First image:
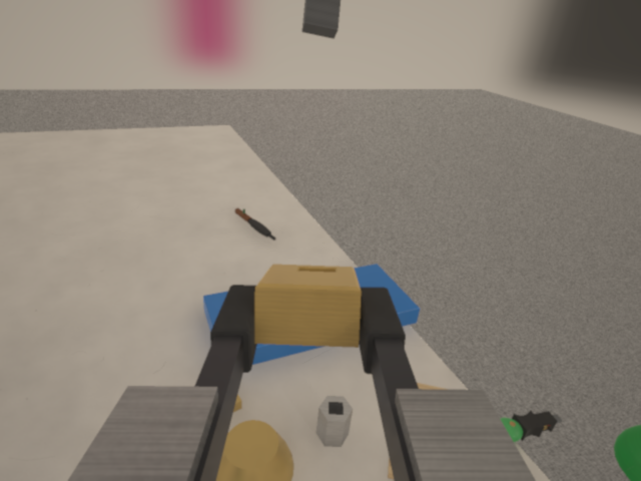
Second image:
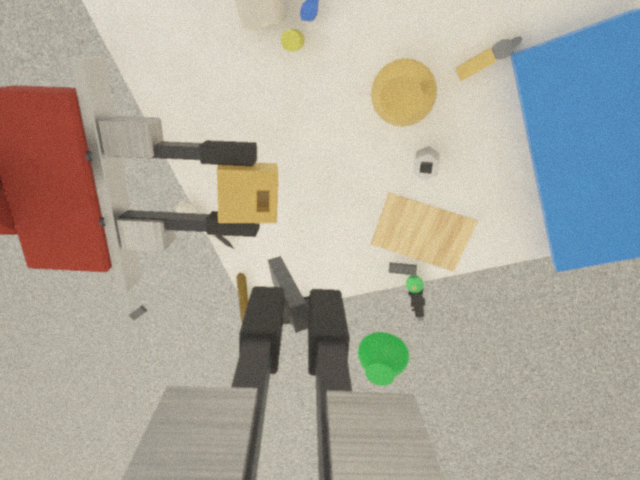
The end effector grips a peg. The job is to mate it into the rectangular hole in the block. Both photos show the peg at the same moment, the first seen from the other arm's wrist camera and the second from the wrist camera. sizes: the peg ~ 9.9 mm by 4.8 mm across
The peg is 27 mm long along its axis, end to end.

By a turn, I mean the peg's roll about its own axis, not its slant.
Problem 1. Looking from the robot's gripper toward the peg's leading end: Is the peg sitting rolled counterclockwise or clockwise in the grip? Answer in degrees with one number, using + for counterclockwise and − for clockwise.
11.3

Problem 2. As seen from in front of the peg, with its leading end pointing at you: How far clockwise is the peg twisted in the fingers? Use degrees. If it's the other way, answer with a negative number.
11.3
